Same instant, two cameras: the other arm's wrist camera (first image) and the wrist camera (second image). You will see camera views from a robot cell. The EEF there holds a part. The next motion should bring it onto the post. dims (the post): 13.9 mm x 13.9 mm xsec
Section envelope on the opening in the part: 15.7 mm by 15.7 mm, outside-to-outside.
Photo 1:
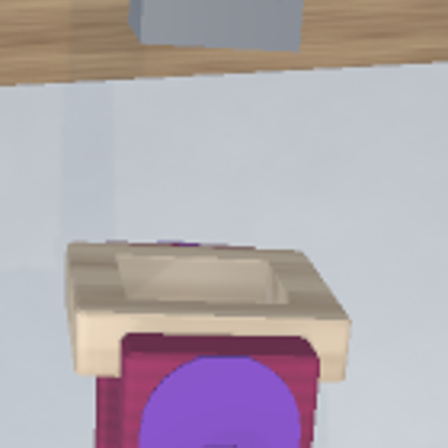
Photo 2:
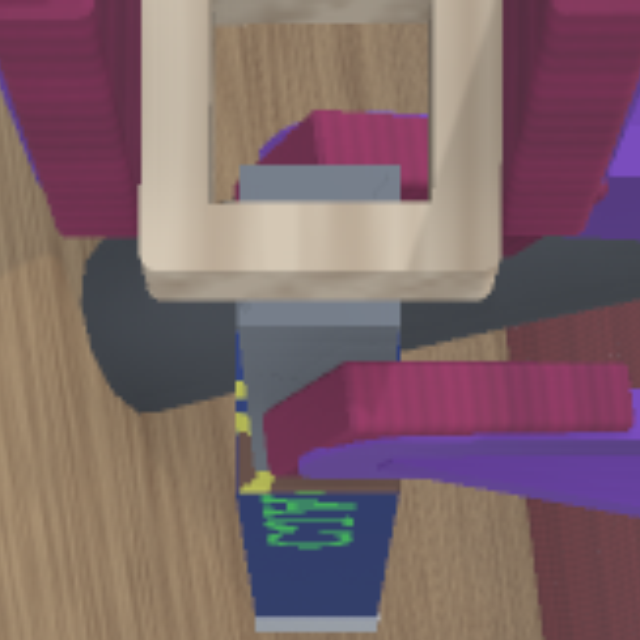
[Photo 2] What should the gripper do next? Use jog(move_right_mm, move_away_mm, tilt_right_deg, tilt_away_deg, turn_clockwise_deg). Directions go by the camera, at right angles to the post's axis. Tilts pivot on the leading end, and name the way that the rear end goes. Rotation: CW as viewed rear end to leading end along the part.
jog(0.0, 0.5, 0, 0, 0)
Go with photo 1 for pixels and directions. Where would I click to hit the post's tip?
(210, 37)
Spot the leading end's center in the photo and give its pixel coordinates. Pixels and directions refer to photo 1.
(201, 278)
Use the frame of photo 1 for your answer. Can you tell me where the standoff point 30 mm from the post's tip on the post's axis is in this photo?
(191, 354)
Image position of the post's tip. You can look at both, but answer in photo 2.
(319, 245)
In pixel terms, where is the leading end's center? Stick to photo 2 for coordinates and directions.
(320, 130)
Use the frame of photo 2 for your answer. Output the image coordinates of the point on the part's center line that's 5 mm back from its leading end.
(321, 97)
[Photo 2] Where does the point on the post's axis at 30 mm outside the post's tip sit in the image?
(320, 71)
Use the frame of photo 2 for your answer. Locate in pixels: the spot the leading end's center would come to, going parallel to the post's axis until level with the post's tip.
(319, 251)
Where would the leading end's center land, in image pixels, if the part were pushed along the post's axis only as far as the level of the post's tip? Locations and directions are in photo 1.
(216, 37)
